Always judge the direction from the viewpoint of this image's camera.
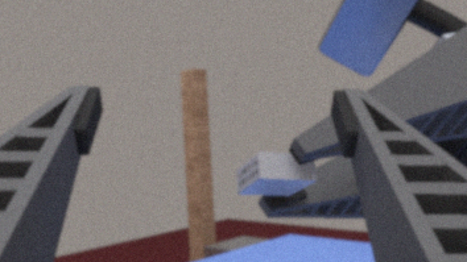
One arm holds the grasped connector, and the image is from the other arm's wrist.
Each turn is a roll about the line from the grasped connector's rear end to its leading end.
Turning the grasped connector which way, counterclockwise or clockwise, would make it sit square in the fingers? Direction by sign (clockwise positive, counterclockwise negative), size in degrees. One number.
-21.9

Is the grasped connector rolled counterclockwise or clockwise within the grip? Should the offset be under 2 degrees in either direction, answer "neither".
clockwise
